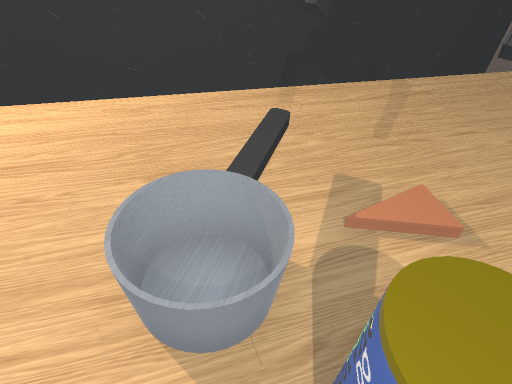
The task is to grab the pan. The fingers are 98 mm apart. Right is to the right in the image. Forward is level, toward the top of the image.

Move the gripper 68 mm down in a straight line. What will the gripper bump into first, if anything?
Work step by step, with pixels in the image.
Path of the gripper's tip: (399, 28) to (364, 137)
Height above the table: 172 mm to 104 mm
Nothing is in the way.
Answer: Nothing
